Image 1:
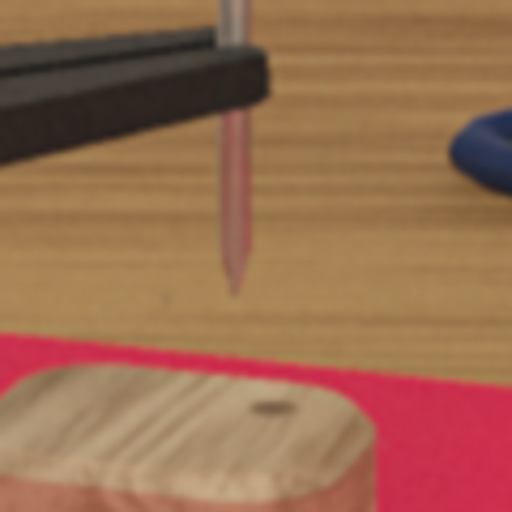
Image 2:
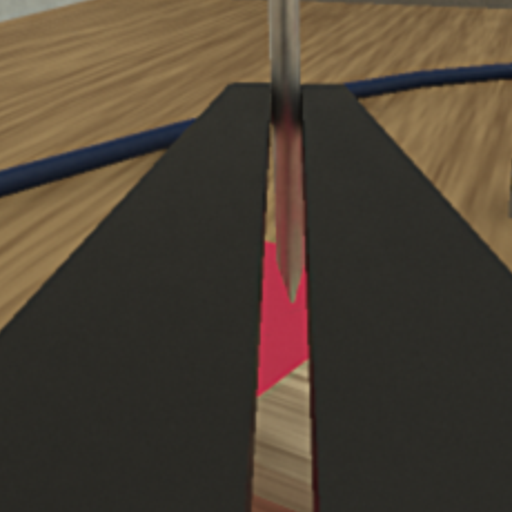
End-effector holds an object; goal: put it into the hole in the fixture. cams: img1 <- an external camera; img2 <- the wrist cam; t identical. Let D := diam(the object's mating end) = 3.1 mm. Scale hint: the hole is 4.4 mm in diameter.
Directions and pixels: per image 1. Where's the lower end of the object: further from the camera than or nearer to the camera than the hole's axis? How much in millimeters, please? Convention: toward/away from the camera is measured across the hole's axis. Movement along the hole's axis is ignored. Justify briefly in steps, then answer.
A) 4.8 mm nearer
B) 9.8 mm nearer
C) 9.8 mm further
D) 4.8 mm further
Image 1: tip at (235, 296), hole at (272, 408)
Image 2: tip at (292, 301), hole at (383, 361)
Let g be the gap along the axis, d the offset away from image 1's camera, and s the offset to the right in image 1
s ≈ -3.5 mm
In image 1 it looks 10.2 mm out along the axis: 0.95 g + 0.32 d = 10.2
In image 2 it looks -10.2 mm across the axis (right is positive): -0.99 d + 0.15 s = -10.2
Solving: g = 7.4 mm, d = 9.8 mm
=> C

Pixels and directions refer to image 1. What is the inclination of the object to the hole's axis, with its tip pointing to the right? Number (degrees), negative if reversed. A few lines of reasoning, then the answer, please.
Tip at (235, 296)
20 mm back along its center line: (234, 86)
If it were straight, that would be at (236, 88)
The difference has a component of 2.0 px to the left
At about 10.72 px/mm, that's 2.0 / 10.72 = 0.2 mm
Its top leans asin(0.2 / 20) = 1° that way, so its tip points to the right
=> 1

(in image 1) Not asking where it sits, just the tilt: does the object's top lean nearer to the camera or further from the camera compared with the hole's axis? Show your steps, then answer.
Tip at (235, 296)
20 mm back along its center line: (234, 86)
If it were straight, that would be at (236, 88)
The difference has a component of 2.0 px further from the camera
At about 2.74 px/mm, that's 2.0 / 2.74 = 0.7 mm
Its top leans asin(0.7 / 20) = 2° that way, so its tip points nearer to the camera
=> further

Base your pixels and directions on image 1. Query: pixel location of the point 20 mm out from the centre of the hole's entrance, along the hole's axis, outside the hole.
(274, 195)

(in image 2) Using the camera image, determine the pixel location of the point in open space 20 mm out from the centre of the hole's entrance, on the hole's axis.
(390, 191)

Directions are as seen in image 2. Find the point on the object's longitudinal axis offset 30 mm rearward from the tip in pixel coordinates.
(284, 29)

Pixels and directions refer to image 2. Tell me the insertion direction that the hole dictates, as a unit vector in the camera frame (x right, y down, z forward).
[0.00, 0.97, 0.26]

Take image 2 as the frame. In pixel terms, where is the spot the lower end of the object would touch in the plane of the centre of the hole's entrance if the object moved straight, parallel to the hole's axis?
(291, 363)

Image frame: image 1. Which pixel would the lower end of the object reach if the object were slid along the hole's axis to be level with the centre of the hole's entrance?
(234, 373)
